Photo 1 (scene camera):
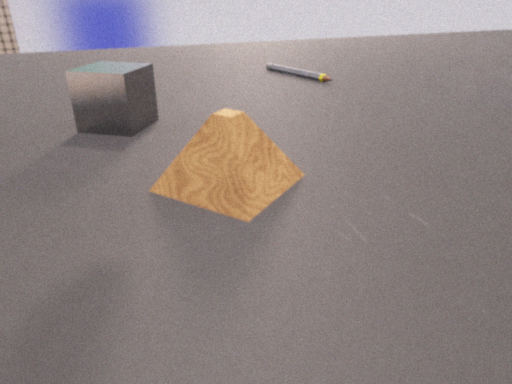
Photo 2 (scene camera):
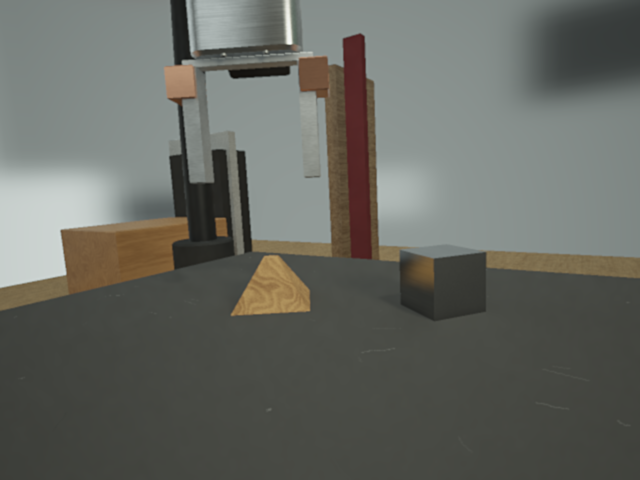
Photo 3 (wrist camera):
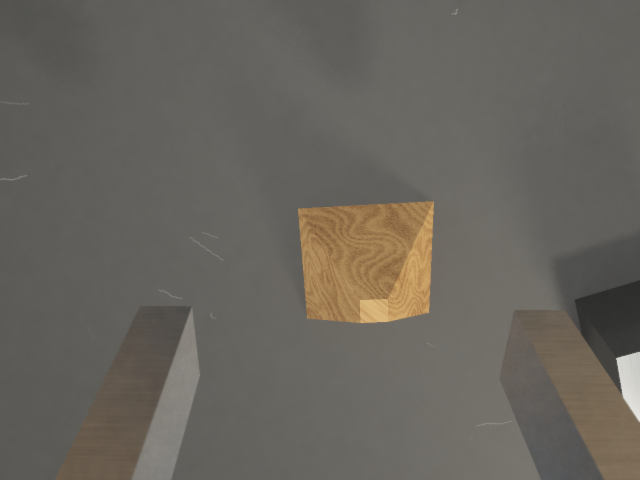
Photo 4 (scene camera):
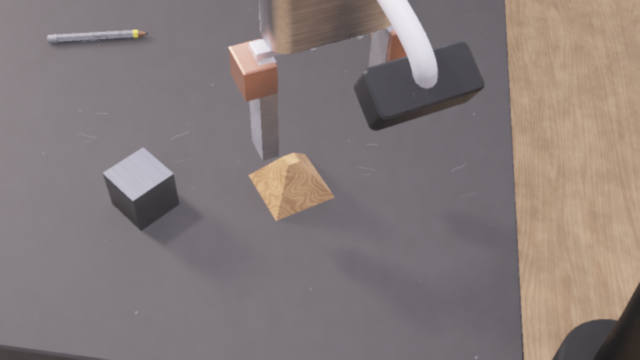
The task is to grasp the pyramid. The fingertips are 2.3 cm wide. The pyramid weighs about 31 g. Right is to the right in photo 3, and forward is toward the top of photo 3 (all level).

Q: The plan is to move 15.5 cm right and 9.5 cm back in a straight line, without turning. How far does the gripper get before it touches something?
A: All the way
